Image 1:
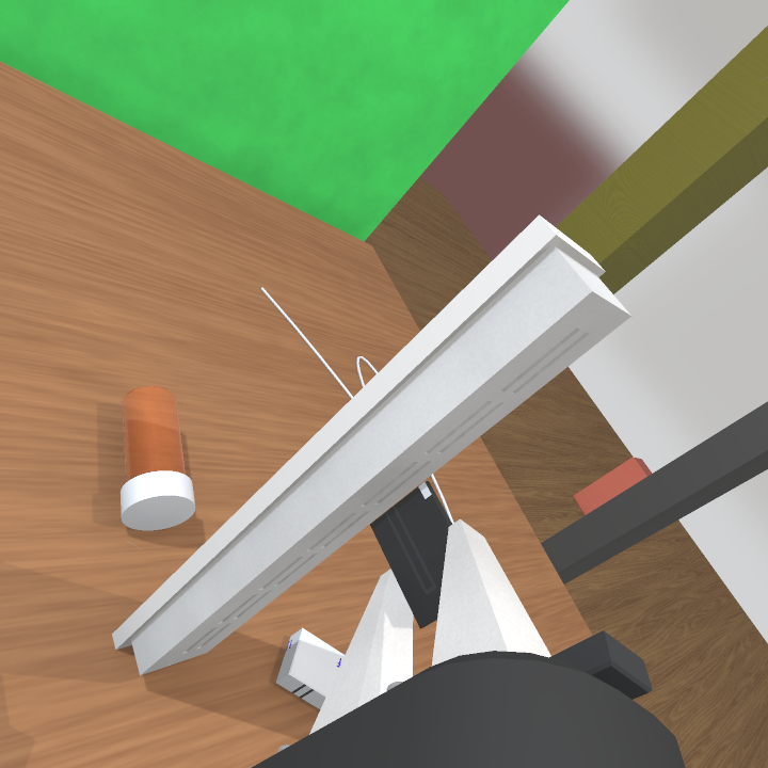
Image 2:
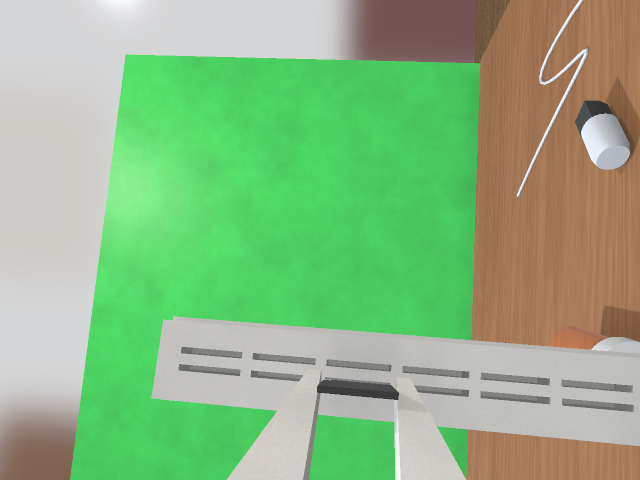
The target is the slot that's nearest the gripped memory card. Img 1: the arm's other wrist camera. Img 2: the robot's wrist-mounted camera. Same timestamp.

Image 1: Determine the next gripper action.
It's lined up and straight, so slide it straight in.

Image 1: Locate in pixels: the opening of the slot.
[389, 484]

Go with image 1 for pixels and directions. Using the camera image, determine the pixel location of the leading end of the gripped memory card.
[398, 503]

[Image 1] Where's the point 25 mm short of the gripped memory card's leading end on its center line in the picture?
[440, 584]

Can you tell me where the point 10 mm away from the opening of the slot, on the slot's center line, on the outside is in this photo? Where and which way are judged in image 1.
[404, 514]

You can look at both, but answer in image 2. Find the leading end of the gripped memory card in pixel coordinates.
[357, 385]

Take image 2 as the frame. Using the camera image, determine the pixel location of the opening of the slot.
[357, 383]

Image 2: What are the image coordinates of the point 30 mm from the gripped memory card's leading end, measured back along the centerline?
[357, 392]

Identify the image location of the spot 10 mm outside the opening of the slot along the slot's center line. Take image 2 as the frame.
[357, 385]

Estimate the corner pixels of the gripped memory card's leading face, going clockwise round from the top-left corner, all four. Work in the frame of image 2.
[324, 379], [391, 385], [390, 391], [324, 385]

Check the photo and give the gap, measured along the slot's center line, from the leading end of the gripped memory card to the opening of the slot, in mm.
6.2 mm

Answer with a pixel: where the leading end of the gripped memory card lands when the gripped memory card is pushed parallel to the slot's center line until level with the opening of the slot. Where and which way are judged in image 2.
[357, 383]

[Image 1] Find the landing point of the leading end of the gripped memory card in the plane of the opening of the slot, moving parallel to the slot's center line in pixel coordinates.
[388, 484]
